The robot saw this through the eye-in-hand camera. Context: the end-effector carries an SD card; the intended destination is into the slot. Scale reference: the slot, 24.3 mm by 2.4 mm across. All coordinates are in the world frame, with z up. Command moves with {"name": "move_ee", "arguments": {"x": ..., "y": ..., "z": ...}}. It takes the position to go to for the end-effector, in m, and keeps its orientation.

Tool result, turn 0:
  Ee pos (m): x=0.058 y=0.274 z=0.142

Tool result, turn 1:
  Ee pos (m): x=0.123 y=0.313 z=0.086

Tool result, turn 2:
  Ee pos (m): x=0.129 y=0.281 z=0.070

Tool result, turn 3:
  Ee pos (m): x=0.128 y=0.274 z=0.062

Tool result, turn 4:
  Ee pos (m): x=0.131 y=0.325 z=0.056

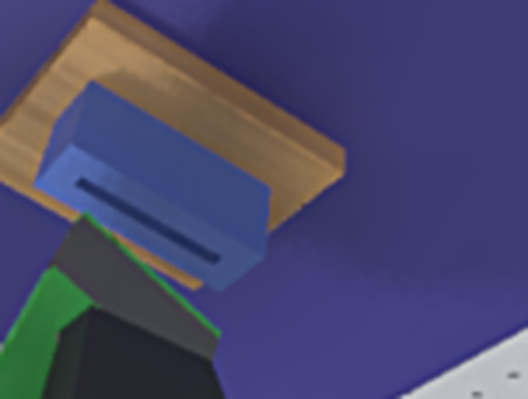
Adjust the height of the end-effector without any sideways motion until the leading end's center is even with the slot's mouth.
{"name": "move_ee", "arguments": {"x": 0.131, "y": 0.325, "z": 0.044}}
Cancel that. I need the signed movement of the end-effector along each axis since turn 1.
x=0.008 y=0.012 z=-0.030
